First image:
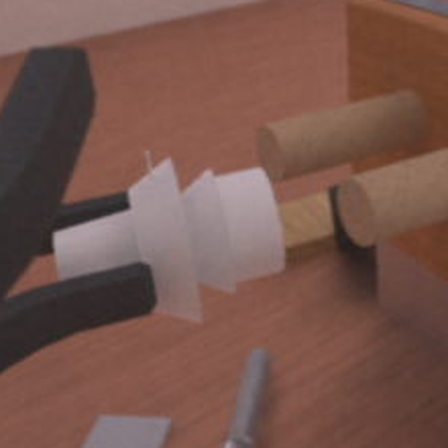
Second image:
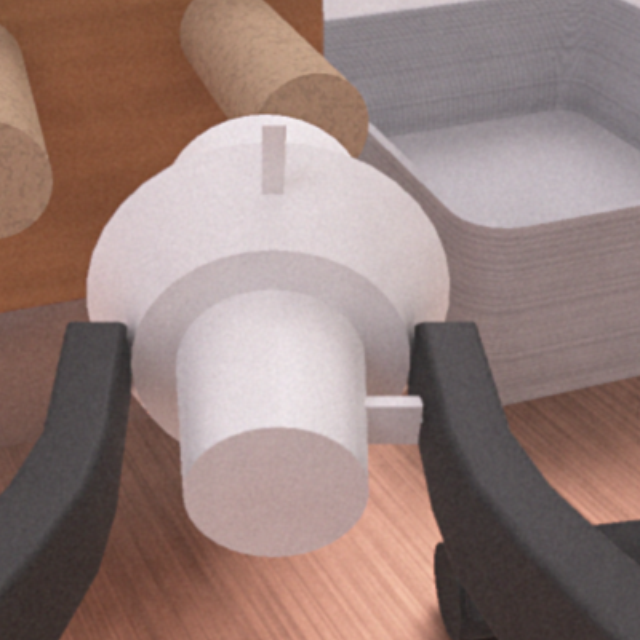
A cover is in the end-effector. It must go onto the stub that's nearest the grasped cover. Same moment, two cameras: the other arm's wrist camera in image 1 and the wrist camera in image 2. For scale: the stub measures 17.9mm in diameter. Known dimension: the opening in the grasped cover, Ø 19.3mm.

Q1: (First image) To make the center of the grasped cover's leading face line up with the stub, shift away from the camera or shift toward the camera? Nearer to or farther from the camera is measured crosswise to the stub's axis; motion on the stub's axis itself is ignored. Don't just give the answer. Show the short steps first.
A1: The first image: leading end at (270, 219), stub at (356, 212)
The second image: leading end at (263, 207), stub at (311, 132)
Let g be the gap along the axis, d the offset away from the first image's camera, and s the offset downward in the first image
s ≈ -4.7 mm
In the first image it looks 21.3 mm out along the axis: 0.88 g + 0.48 d + 0.01 s = 21.3
In the second image it looks -11.0 mm across the axis (right is positive): -0.99 d - 0.11 s = -11.0
Solving: g = 17.9 mm, d = 11.6 mm
=> toward
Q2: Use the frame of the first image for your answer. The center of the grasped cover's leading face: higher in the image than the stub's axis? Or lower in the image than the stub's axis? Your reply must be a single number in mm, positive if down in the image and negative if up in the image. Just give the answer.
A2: -4.7
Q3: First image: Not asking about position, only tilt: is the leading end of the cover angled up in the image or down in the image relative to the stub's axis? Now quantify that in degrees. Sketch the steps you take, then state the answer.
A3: Leading end at (270, 219)
50 mm back along its center line: (68, 266)
If it were straight, that would be at (74, 279)
The difference has a component of 15.5 px up in the image
At about 4.34 px/mm, that's 15.5 / 4.34 = 3.6 mm
Its rear end leans asin(3.6 / 50) = 4° that way, so its leading end points down in the image
=> 4° down
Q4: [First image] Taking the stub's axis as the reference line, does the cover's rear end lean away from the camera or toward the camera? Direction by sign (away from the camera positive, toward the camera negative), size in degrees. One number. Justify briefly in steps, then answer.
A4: If it were straight, the cover would be seen about 67° from end-on
It's seen about 81° from end-on
Its rear end leans 81 - 67 = 14° away from the camera, so its leading end points toward the camera
=> 14
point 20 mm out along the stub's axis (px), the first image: (287, 234)
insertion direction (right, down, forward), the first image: [0.84, -0.18, 0.51]
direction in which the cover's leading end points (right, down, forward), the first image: [0.94, -0.17, 0.28]
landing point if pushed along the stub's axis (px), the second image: (230, 155)
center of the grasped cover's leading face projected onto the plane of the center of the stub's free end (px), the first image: (330, 200)
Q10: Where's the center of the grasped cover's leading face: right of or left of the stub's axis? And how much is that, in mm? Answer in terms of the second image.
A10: 12.3 mm left
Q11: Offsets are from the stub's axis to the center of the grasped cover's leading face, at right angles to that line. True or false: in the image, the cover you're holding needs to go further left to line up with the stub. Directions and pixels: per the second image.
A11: False
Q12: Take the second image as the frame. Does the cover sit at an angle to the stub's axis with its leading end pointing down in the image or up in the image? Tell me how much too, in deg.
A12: 4° up
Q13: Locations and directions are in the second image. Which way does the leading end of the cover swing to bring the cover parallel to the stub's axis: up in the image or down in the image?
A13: down
